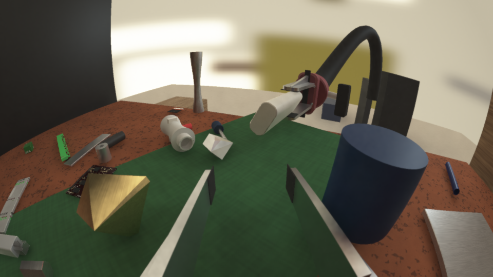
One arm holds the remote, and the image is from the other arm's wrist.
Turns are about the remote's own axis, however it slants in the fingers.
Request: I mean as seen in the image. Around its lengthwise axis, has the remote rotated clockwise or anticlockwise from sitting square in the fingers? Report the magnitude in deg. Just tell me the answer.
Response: 27° clockwise
